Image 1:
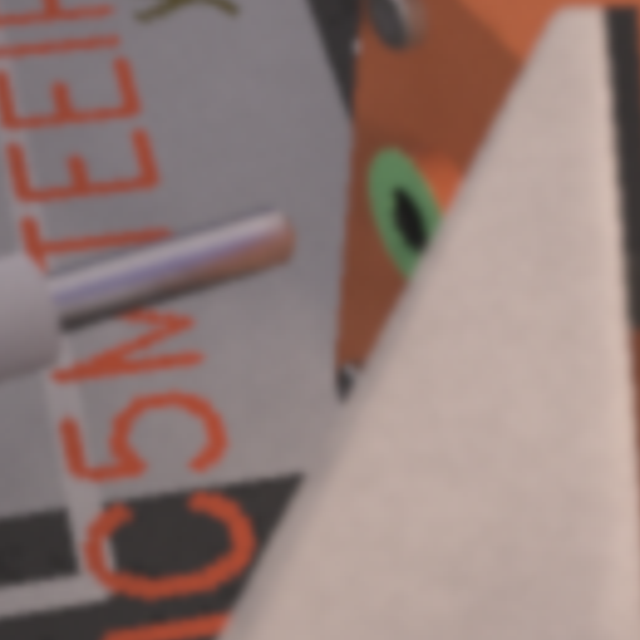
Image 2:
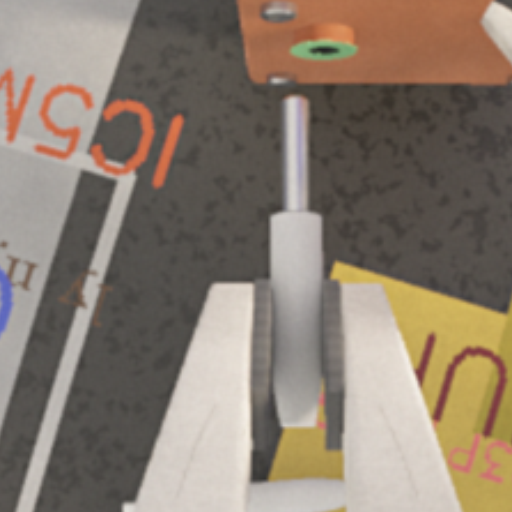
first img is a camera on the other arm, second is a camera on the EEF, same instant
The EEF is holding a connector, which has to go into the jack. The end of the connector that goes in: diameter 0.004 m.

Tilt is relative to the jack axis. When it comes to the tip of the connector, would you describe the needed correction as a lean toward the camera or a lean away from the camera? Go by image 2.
Toward
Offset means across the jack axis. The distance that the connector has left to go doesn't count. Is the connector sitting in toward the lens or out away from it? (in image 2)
out
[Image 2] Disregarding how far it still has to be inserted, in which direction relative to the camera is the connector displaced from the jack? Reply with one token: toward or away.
away
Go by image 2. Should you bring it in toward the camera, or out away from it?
In toward the camera
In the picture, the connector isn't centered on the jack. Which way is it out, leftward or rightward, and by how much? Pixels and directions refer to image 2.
Leftward, 4 mm
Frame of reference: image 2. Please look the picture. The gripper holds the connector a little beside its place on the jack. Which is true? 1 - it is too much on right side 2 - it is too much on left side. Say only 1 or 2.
2
